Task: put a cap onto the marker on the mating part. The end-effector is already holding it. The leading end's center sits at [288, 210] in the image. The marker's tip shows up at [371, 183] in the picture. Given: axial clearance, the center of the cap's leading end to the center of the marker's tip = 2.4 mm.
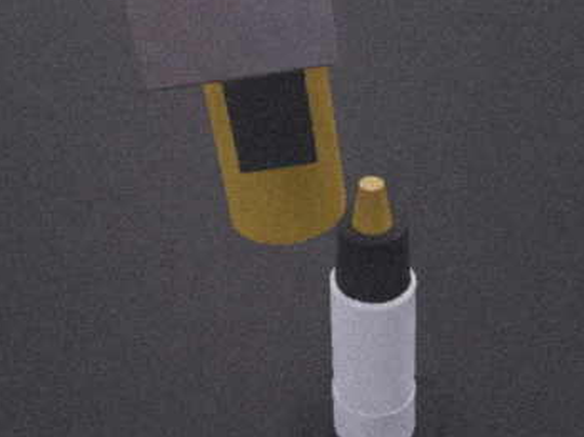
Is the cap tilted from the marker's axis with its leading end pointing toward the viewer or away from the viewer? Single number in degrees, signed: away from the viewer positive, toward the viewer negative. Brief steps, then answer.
Leading end at [288, 210]
10 mm back along its center line: [278, 150]
If it were straight, that would be at [285, 150]
The difference has a component of 1.1 px away from the viewer
At about 4.08 px/mm, that's 1.1 / 4.08 = 0.3 mm
Its back end leans asin(0.3 / 10) = 2° that way, so its leading end points toward the viewer
Answer: -2

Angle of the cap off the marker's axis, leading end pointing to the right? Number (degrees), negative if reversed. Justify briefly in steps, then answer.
Leading end at [288, 210]
10 mm back along its center line: [278, 150]
If it were straight, that would be at [285, 150]
The difference has a component of 6.9 px to the left
At about 7.32 px/mm, that's 6.9 / 7.32 = 0.9 mm
Its back end leans asin(0.9 / 10) = 5° that way, so its leading end points to the right
Answer: 5

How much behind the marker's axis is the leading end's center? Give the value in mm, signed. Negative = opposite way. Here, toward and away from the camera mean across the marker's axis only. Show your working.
Leading end at [288, 210], marker at [371, 183]
Gap along the axis ≈ 2.4 mm
Pushed straight on, it lands at [289, 223]
Its miss has a component of 37.9 px toward the viewer
Scale that way ≈ 4.13 px/mm
Offset = 37.9 / 4.13 = 9.2 mm
Answer: -9.2

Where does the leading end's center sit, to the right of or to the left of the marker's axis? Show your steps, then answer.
Leading end at [288, 210], marker at [371, 183]
Gap along the axis ≈ 2.4 mm
Pushed straight on, it lands at [289, 223]
Its miss has a component of 83.4 px to the left
Scale that way ≈ 6.85 px/mm
Offset = 83.4 / 6.85 = 12.2 mm
Answer: Left

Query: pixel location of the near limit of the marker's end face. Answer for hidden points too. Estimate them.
[372, 190]

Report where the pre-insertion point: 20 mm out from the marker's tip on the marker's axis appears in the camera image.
[370, 66]

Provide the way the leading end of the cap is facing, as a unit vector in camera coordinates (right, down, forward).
[0.15, 0.88, 0.45]
